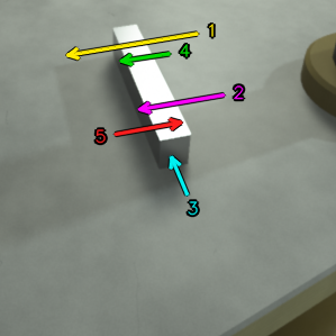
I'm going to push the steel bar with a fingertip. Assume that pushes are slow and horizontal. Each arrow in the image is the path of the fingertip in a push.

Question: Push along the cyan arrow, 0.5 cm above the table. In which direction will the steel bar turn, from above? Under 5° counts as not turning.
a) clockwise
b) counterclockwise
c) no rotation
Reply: c
